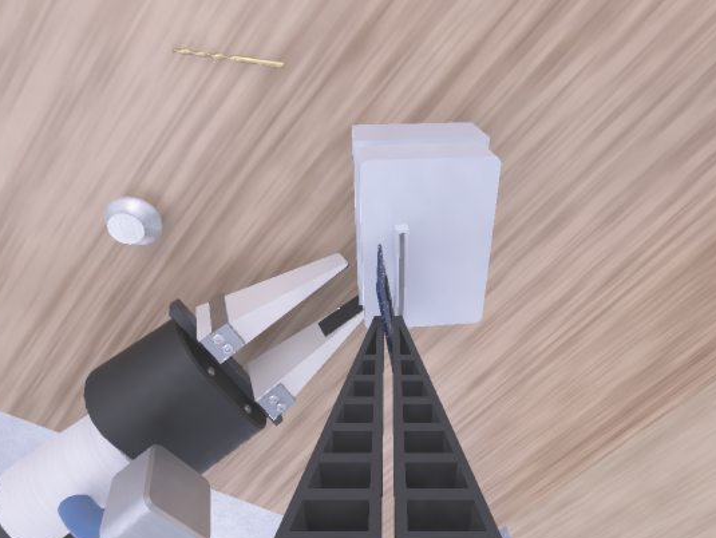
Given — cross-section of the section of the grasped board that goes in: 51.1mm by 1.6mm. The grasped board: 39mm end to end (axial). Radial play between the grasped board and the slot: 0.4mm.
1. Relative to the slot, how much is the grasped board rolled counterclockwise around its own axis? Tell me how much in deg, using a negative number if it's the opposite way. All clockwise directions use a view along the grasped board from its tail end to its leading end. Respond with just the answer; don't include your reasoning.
9
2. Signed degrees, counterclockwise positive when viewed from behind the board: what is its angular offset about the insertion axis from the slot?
+9
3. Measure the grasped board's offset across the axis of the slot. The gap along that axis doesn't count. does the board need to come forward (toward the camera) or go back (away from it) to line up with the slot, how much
forward, 3 mm
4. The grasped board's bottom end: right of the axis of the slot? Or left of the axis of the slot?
left
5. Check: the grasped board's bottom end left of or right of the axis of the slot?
left
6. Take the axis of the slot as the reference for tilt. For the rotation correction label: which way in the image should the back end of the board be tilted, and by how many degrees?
Right, 6°
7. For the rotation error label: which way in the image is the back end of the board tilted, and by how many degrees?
Left, 6°
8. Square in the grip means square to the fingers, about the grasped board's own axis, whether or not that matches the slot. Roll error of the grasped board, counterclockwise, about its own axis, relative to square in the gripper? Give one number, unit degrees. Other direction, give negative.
9
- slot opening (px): (401, 280)
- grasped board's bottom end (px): (388, 288)
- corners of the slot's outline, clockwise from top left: (399, 233), (404, 233), (403, 321), (398, 321)
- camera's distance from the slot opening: 21.5 cm
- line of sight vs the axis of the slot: 34°
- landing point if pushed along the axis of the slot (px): (387, 288)
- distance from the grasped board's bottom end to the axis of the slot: 8 mm
